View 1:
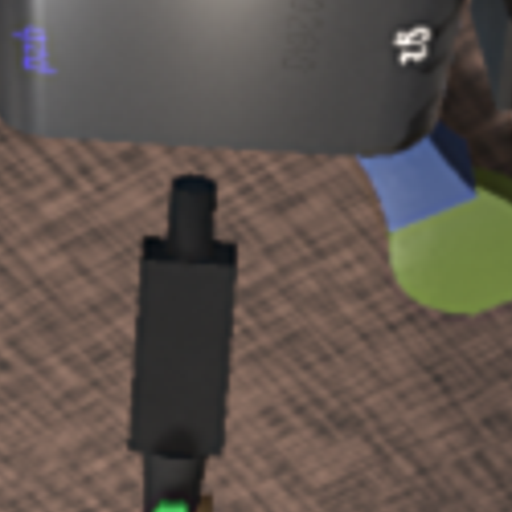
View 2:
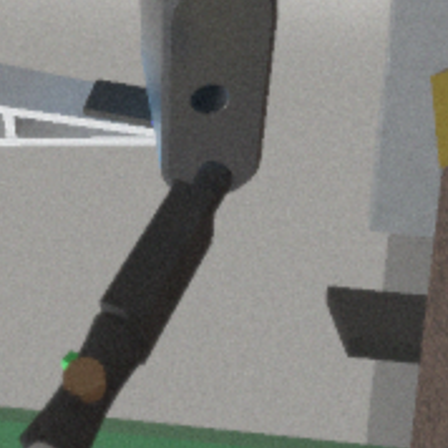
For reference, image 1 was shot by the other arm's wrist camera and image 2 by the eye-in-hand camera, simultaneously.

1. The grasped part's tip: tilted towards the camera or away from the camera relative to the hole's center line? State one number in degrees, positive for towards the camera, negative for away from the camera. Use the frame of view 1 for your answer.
-33
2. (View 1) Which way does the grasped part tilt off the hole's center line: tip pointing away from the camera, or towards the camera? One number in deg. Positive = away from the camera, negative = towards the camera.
33
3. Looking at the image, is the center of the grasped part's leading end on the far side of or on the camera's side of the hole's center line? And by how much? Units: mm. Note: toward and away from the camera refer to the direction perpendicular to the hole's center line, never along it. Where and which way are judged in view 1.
1.1 mm to the camera's side
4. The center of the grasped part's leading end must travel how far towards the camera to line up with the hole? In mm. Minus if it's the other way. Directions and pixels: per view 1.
-1.1
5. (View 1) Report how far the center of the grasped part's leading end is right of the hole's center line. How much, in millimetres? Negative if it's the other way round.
-1.0
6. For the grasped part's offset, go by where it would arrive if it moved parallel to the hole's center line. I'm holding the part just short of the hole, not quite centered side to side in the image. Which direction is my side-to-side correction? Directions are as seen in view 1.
Rightward.
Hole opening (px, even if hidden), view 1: (212, 93)
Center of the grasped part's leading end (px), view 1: (194, 183)
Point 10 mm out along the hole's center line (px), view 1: (207, 157)
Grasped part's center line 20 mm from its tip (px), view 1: (180, 379)
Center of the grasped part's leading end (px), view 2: (217, 173)
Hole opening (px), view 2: (210, 99)
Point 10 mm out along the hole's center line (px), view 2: (222, 151)
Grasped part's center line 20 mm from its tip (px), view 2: (147, 291)
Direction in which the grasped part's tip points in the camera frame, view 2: [0.42, -0.61, 0.67]
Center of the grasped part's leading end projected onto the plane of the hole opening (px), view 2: (201, 105)
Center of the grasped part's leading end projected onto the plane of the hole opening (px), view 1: (200, 102)
